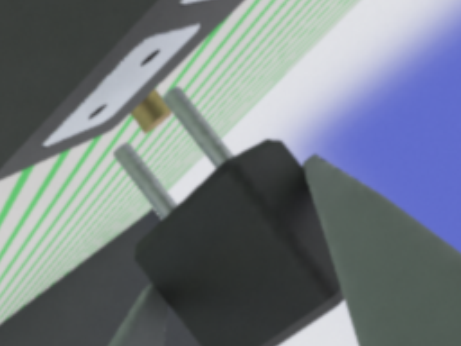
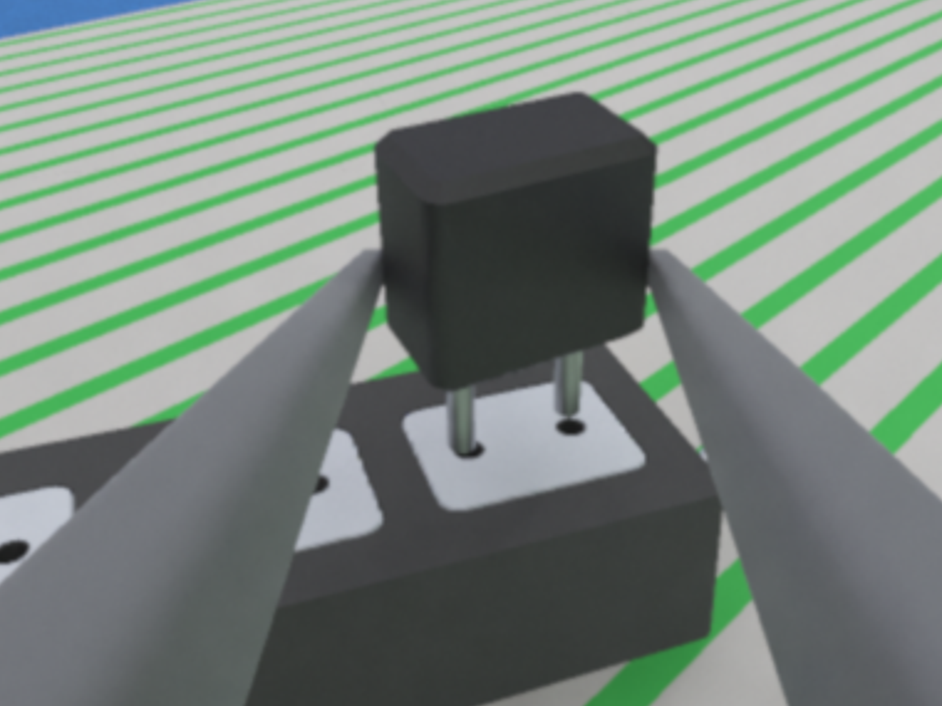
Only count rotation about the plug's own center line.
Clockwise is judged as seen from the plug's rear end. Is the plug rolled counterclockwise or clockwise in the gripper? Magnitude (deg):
Counterclockwise, 27°
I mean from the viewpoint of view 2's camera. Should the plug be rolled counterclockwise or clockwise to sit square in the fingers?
Clockwise
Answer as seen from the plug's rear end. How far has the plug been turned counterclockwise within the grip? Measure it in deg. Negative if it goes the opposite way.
27
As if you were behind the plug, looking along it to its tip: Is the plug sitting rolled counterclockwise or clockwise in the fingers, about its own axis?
Counterclockwise
